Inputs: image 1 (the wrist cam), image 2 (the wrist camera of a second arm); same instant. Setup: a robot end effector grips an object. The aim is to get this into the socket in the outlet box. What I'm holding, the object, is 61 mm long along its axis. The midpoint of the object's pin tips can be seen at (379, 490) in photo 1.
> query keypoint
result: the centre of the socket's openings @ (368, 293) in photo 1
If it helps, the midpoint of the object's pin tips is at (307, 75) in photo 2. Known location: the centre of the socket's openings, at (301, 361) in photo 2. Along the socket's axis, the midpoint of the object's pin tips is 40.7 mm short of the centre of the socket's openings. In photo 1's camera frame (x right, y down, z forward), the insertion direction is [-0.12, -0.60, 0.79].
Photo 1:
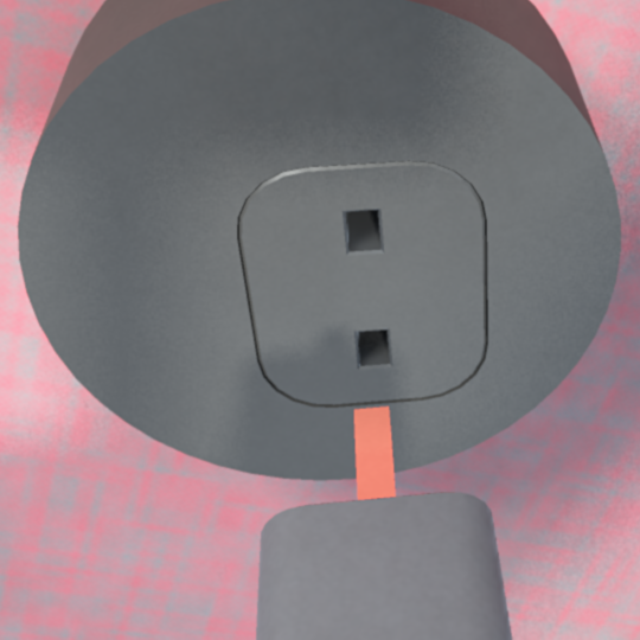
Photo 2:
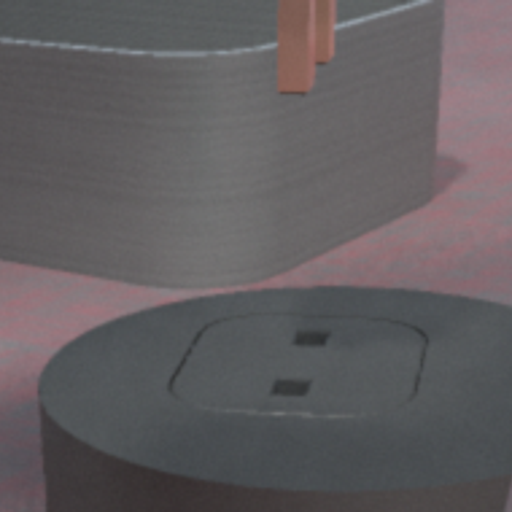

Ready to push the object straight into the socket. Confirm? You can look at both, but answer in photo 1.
Yes. It's lined up and straight, so slide it straight in.
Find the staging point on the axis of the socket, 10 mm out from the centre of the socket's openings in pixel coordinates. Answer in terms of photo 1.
(370, 334)
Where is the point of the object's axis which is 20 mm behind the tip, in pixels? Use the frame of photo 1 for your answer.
(387, 623)
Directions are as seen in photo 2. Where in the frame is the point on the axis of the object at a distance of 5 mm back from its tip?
(307, 36)
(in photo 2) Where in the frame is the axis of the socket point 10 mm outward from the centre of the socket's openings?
(302, 295)
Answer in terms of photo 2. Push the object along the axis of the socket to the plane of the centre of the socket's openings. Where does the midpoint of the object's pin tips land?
(301, 360)
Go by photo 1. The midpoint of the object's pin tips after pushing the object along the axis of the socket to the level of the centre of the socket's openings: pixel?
(368, 293)
